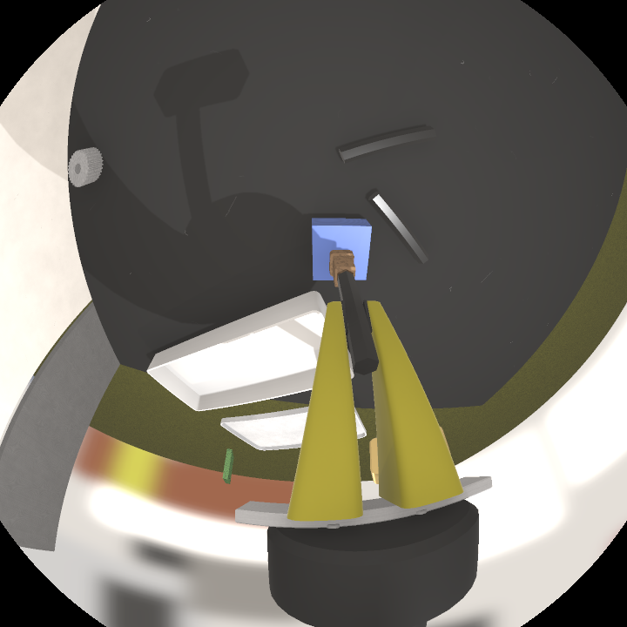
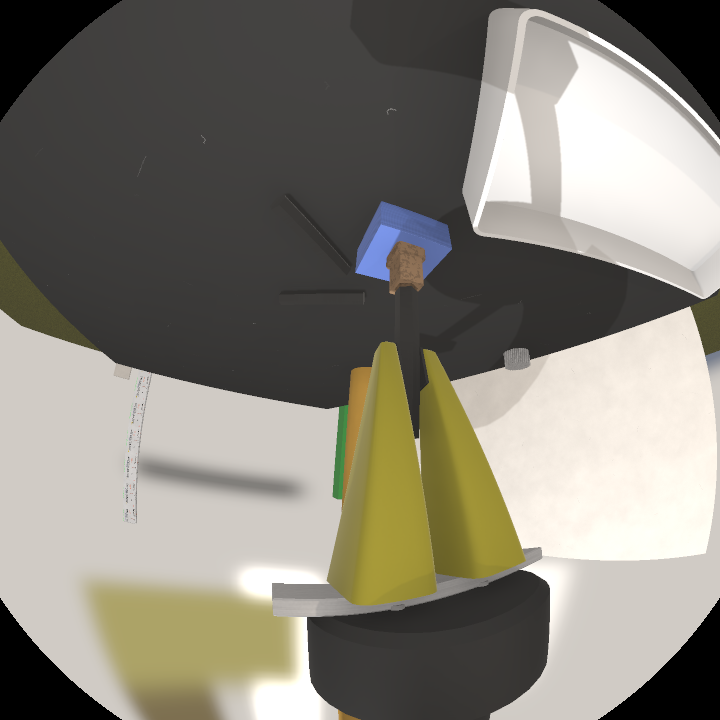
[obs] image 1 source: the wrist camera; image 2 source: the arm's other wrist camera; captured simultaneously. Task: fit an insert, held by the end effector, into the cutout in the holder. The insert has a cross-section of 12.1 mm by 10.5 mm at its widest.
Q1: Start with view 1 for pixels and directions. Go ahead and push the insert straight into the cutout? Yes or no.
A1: Yes. It's lined up and straight, so slide it straight in.
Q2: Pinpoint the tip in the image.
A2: (345, 278)
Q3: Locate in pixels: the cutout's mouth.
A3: (345, 277)
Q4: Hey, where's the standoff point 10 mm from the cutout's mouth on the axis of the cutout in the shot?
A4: (347, 284)
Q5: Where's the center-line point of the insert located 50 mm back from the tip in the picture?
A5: (357, 328)
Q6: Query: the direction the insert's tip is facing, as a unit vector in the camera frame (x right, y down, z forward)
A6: [-0.01, -0.62, 0.78]
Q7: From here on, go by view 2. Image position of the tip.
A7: (406, 291)
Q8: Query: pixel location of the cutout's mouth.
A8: (406, 288)
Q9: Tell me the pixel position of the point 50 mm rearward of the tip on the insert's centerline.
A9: (406, 384)
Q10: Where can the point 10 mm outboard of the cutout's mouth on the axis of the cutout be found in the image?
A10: (406, 304)
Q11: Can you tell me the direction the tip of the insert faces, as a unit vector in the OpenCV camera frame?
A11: [0.06, -0.94, 0.32]
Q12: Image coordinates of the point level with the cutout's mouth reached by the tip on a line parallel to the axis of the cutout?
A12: (406, 288)
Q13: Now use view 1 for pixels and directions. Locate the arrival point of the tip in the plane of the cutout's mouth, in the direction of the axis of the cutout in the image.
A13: (345, 277)
